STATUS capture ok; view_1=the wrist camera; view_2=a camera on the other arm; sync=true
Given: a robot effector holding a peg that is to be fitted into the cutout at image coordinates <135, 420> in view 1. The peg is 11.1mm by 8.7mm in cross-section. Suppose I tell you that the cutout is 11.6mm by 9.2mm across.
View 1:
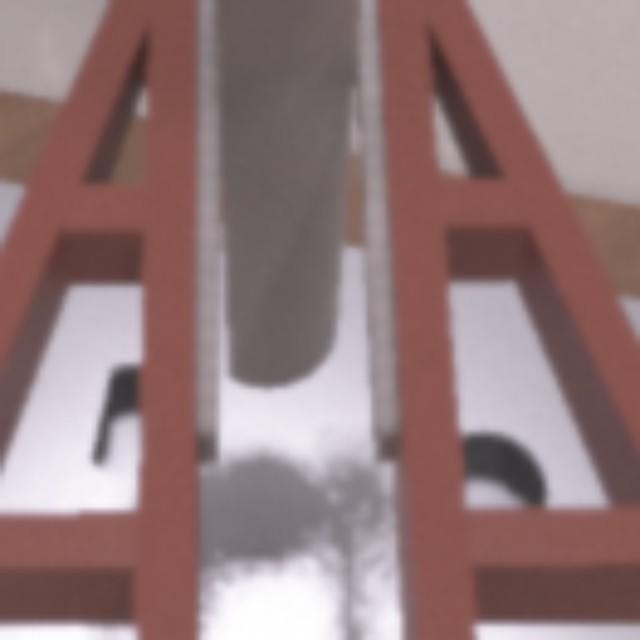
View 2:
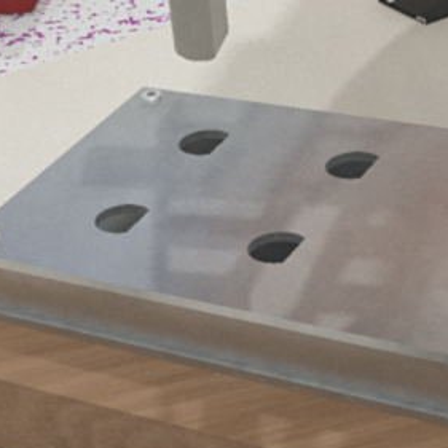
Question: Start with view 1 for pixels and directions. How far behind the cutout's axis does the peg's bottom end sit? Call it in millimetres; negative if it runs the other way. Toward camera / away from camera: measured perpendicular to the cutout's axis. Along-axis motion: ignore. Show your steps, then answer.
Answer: View 1: tip at [267, 328], cutout at [135, 420]
View 2: tip at [205, 47], cutout at [277, 247]
Let g be the gap along the axis, d the offset away from view 1's camera, and s the offset to the right in view 1
s ≈ 11.8 mm
In view 1 it looks 5.6 mm out along the axis: 0.29 g + 0.95 d - 0.1 s = 5.6
In view 2 it looks 36.5 mm out along the axis: 0.86 g - 0.49 d + 0.13 s = 36.5
Solving: g = 38.1 mm, d = -4.5 mm
Final answer: -4.5
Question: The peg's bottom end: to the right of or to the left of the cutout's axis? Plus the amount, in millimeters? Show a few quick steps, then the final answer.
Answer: Tip at [267, 328], cutout at [135, 420]
Gap along the axis ≈ 38.1 mm
Pushed straight in, it lands at [260, 459]
Its miss has a component of 123.4 px to the right
Scale that way ≈ 10.46 px/mm
Offset = 123.4 / 10.46 = 11.8 mm
Final answer: right, 11.8 mm
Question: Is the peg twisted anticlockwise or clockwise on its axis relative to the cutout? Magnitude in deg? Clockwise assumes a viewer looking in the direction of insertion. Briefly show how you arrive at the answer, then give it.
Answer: Across its tip, its midline runs from [221, 328] to [313, 327]
Matched to the cutout, that would run from [222, 320] to [312, 336]
So it's rolled about 12° anticlockwise
Final answer: anticlockwise, 12°
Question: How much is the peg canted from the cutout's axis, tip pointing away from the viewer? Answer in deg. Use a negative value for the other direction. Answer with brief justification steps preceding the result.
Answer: Tip at [267, 328]
30 mm back along its center line: [268, 138]
If it were straight, that would be at [275, 178]
The difference has a component of 41.7 px away from the viewer
At about 13.73 px/mm, that's 41.7 / 13.73 = 3.0 mm
Its tail end leans asin(3.0 / 30) = 6° that way, so its tip points toward the viewer
Final answer: -6
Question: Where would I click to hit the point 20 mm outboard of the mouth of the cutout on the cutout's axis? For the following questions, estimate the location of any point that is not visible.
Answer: [126, 354]
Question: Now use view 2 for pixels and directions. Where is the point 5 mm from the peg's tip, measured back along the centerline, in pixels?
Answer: [202, 22]
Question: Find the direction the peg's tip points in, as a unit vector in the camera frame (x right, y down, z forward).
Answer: [0.17, 0.73, 0.66]
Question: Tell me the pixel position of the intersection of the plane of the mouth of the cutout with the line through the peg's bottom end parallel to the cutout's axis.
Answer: [222, 232]
